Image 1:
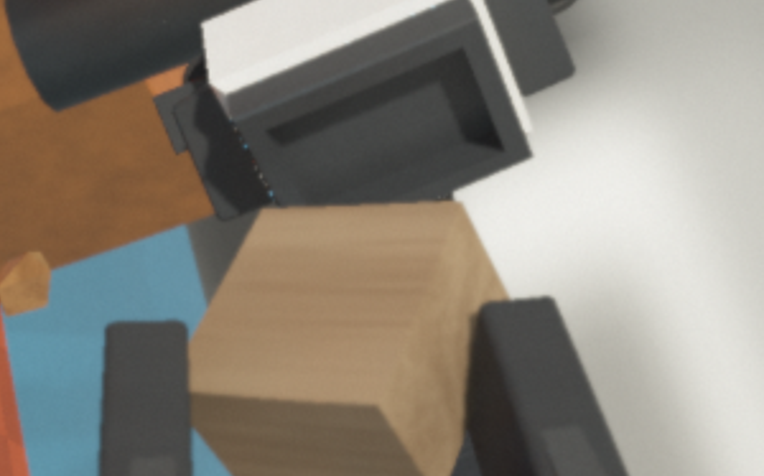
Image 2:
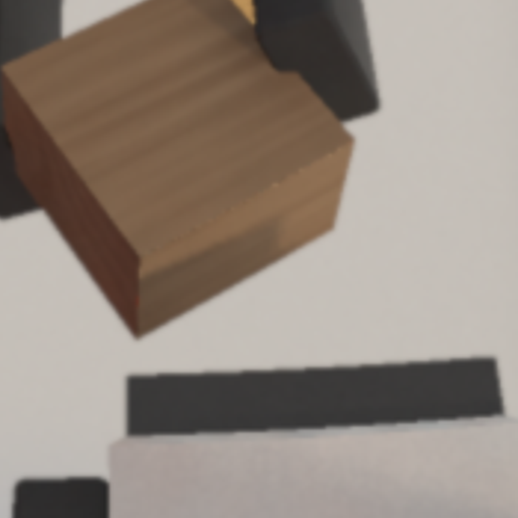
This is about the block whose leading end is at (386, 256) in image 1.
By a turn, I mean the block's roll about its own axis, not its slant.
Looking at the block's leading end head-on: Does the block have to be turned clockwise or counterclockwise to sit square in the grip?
counterclockwise

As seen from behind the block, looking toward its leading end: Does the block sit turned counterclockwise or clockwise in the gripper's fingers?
counterclockwise

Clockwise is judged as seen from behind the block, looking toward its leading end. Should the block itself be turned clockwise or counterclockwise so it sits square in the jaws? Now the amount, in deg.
clockwise, 29 deg

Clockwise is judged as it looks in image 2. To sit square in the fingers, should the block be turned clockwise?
no

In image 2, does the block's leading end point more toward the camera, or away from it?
toward
